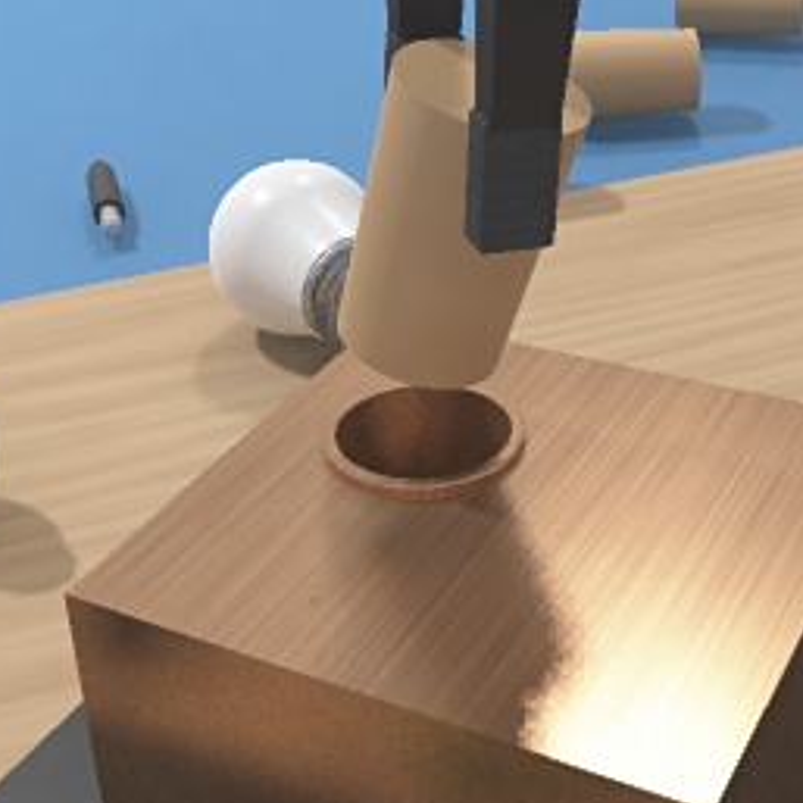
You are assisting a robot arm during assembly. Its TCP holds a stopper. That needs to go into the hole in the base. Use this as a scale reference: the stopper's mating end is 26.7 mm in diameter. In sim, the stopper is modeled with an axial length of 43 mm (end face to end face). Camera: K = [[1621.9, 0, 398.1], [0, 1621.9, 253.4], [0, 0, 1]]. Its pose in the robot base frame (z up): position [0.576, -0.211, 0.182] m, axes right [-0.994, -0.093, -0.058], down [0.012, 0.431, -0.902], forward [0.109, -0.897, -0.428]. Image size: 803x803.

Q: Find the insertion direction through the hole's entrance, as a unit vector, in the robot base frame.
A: [0.00, 0.00, -1.00]

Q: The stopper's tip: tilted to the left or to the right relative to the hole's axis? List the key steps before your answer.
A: Tip at (418, 338)
20 mm back along its center line: (451, 225)
If it were straight, that would be at (411, 216)
The difference has a component of 39.5 px to the right
At about 6.94 px/mm, that's 39.5 / 6.94 = 5.7 mm
Its upper end leans asin(5.7 / 20) = 17° that way, so its tip points to the left
Answer: Left

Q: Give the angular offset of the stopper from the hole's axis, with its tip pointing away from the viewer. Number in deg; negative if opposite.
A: 6

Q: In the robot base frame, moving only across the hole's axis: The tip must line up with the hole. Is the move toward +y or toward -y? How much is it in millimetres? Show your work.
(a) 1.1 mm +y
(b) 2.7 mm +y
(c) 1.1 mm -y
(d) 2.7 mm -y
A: Move to the right ≈ -0.2 mm, along [-0.99, -0.11, 0.00]
Move away from the viewer ≈ -2.7 mm, along [0.11, -0.99, 0.00]
y: -0.2 × -0.11 + -2.7 × -0.99 = 2.7 mm
Answer: b

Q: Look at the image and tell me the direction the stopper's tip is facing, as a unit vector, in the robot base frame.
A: [0.29, -0.06, -0.95]

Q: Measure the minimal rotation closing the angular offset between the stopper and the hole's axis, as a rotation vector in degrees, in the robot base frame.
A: [4, 17, 0]

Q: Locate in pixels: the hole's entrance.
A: (423, 429)

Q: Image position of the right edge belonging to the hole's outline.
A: (512, 424)

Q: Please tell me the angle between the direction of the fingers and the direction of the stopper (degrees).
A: 14°

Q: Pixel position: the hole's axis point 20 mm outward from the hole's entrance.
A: (416, 313)

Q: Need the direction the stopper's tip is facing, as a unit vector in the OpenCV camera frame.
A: [-0.23, 0.84, 0.49]

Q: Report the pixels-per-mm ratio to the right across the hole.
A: 6.6

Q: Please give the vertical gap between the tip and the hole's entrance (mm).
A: 14.3 mm

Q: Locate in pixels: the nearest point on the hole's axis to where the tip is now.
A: (418, 347)

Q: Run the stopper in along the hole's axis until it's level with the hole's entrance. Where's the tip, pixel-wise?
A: (423, 420)
